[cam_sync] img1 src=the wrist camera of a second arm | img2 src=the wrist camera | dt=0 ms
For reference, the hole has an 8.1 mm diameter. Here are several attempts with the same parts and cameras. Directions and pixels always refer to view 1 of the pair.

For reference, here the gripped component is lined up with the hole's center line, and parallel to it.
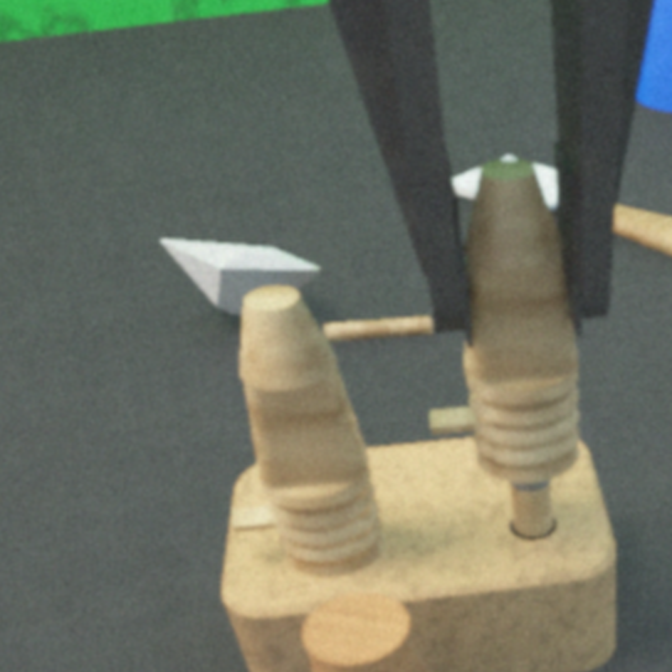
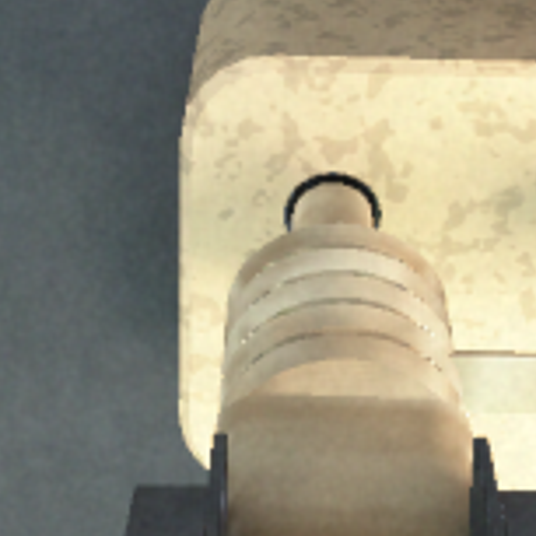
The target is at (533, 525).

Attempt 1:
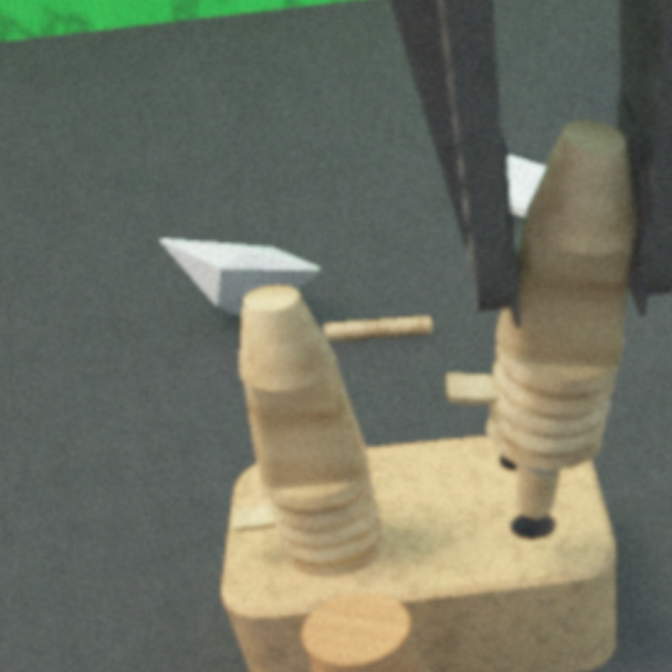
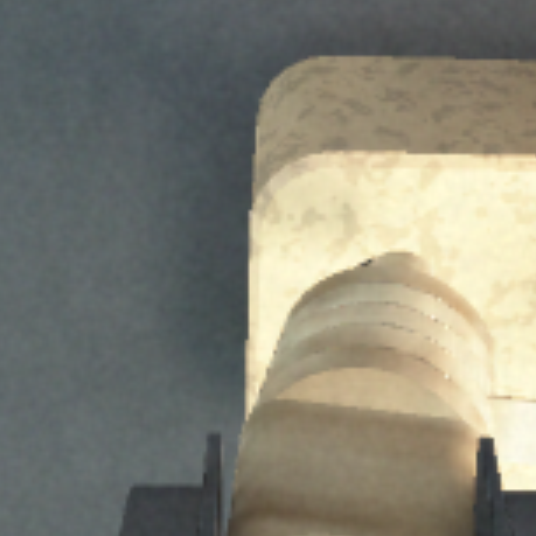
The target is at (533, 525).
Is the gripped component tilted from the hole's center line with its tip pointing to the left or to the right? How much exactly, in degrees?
Left, 10°

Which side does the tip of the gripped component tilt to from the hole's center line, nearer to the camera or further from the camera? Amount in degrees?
Further, 9°
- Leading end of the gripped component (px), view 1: (533, 502)
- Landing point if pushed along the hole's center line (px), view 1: (537, 553)

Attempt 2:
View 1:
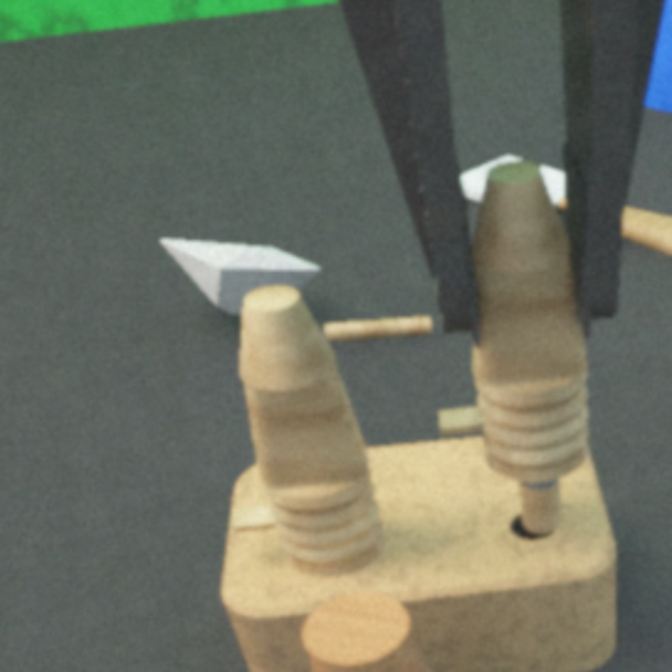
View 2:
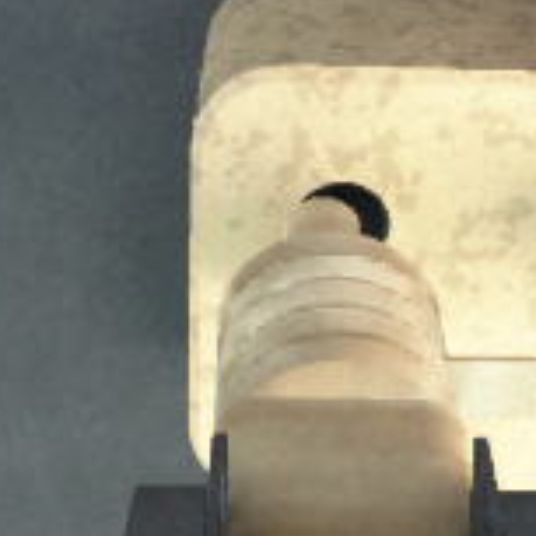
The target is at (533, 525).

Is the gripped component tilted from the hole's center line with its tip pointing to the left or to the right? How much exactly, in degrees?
Right, 1°

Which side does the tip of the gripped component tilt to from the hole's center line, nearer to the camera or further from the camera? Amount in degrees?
Further, 2°
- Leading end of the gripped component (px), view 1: (542, 521)
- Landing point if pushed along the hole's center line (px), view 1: (542, 522)
